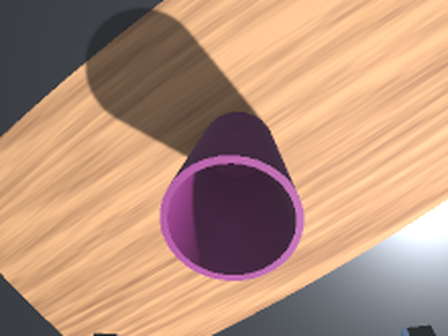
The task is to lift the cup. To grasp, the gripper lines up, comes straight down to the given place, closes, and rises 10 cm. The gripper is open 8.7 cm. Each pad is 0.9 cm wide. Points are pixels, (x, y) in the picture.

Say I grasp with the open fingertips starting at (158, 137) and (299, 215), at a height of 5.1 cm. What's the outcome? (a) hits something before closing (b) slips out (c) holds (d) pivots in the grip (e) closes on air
c
